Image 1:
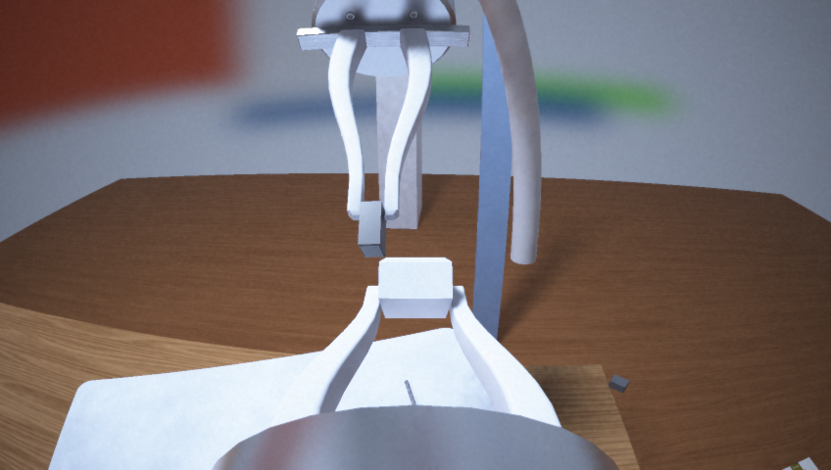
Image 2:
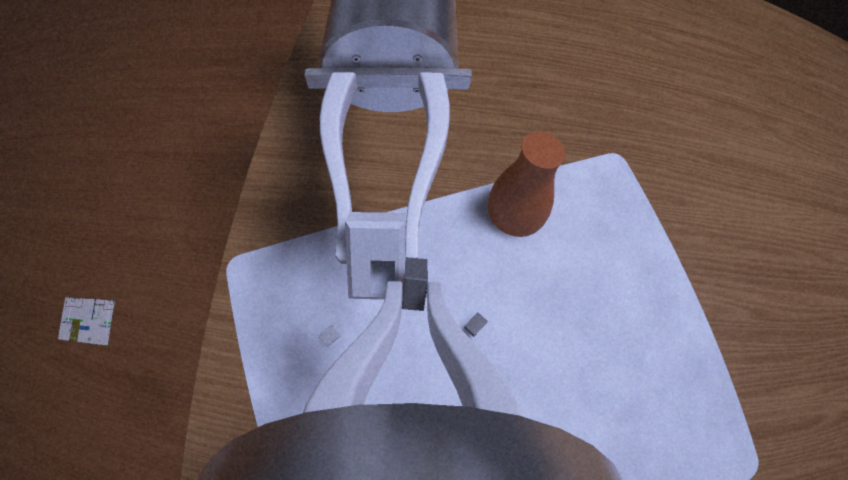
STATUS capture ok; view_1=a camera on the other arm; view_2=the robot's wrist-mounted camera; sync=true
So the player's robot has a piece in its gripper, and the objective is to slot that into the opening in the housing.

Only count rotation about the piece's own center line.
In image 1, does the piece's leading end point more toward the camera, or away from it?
Toward

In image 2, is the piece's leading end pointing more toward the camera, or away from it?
Away
